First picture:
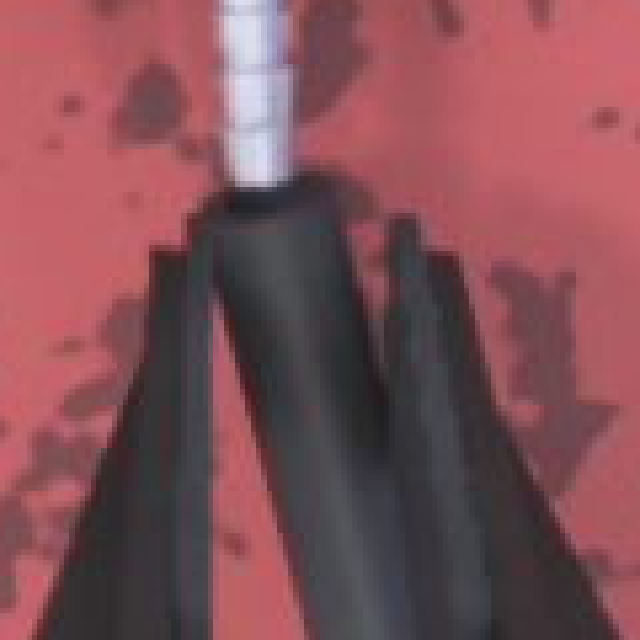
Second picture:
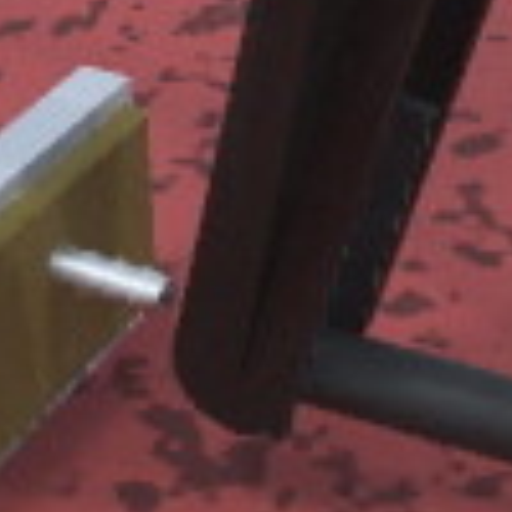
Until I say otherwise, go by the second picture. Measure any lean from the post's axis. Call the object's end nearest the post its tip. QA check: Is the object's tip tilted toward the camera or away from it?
The tip is tilted 13° toward the camera.

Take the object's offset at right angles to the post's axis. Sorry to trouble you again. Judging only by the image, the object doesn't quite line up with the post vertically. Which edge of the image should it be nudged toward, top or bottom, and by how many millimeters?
Top, 2.6 mm

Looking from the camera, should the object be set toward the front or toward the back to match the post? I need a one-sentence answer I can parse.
It should be set toward the front.

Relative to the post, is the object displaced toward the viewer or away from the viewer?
Away from the viewer

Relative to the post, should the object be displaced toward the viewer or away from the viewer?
Toward the viewer
